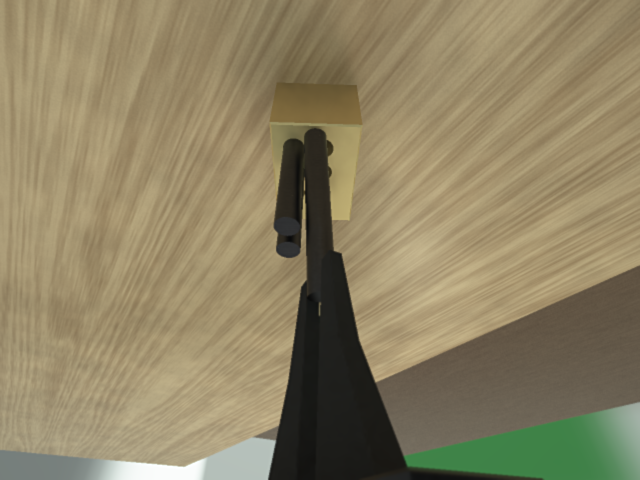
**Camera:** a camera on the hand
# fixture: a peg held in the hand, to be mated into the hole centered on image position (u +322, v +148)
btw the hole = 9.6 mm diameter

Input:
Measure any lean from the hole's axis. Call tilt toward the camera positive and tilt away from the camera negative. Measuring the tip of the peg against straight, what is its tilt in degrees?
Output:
+10.5°
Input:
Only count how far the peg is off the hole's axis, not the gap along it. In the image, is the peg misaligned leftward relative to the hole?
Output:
Yes
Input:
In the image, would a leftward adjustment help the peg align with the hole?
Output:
No
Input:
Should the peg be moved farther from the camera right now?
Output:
Yes
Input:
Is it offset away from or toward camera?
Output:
Toward
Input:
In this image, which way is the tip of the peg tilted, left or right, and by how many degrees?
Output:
Left, 2.4 degrees
